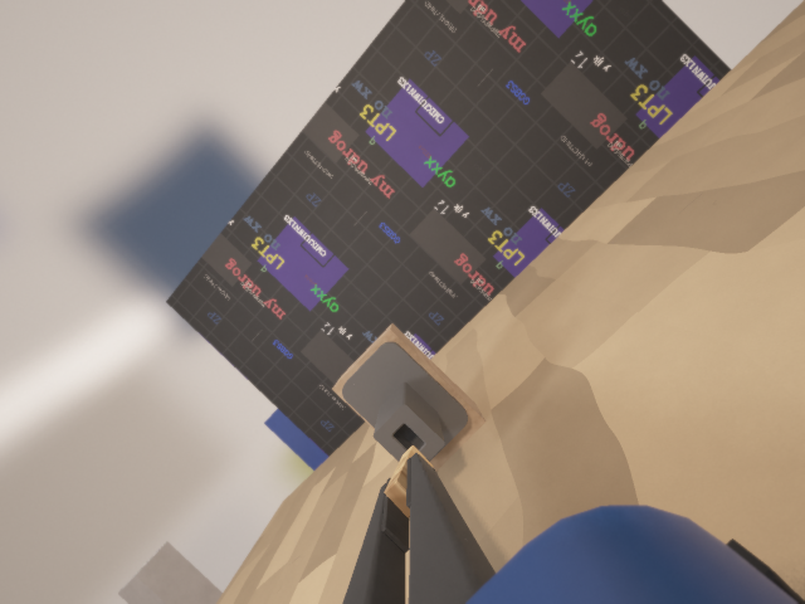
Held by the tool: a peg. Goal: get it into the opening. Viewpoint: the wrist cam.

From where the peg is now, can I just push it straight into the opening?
No. Swing the peg's tail end 12 degrees right, pivoting on its tip. Move the peg 3.8 mm left and 3.9 mm to the near side. Then guide it straight in.

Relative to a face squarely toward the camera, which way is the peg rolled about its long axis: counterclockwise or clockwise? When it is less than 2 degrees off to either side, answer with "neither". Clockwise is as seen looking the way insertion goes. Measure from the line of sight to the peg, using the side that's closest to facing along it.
clockwise

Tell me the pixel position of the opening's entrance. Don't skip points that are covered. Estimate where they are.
(408, 439)

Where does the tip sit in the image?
(418, 460)

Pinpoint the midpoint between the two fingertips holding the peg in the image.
(407, 477)

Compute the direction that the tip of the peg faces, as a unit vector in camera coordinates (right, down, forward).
[0.22, -0.06, 0.97]

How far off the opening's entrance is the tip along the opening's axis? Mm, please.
13.2 mm

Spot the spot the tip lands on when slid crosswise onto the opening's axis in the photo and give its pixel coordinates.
(409, 451)

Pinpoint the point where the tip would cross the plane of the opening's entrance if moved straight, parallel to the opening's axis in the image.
(417, 447)
